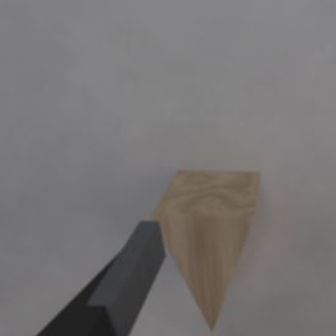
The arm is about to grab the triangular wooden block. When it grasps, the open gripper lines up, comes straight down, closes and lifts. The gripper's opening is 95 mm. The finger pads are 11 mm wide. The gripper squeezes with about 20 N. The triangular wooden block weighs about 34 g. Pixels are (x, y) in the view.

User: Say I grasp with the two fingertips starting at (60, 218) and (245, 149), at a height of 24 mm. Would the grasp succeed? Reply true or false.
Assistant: false
